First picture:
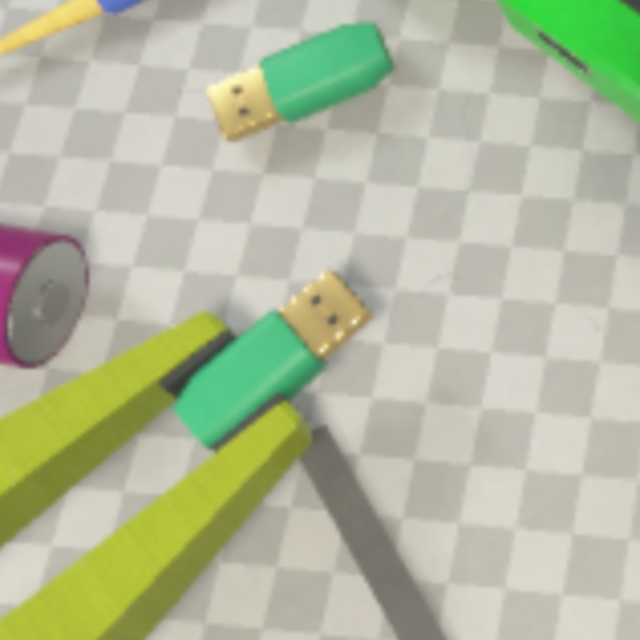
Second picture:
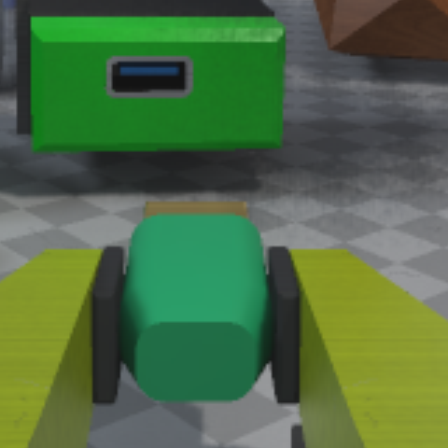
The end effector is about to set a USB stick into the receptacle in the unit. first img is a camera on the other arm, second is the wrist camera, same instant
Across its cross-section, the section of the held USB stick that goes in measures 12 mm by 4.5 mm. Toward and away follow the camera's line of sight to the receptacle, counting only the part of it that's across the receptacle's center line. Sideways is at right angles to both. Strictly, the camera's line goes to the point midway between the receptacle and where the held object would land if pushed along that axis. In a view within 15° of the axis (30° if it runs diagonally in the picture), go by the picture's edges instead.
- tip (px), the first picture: (353, 292)
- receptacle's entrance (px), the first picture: (563, 52)
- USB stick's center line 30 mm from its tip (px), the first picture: (221, 405)
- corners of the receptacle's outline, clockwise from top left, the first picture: (537, 29), (585, 65), (589, 75), (542, 39)
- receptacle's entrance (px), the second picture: (149, 76)
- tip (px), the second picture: (195, 218)
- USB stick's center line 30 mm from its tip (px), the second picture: (195, 331)
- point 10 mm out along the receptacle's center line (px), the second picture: (155, 90)
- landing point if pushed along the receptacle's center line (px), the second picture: (149, 95)
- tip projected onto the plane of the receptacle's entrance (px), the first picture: (567, 58)

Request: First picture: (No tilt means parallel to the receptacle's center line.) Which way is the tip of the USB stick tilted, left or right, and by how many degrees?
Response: Right, 7 degrees

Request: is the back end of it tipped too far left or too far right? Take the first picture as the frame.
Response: left

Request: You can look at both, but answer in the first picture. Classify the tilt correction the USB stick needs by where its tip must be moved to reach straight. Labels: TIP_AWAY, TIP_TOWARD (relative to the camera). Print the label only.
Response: TIP_AWAY

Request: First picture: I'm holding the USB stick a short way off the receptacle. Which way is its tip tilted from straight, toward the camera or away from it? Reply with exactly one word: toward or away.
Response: toward

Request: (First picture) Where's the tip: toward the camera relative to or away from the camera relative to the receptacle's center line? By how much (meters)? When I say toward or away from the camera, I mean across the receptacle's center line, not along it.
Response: away, 0.0030 m
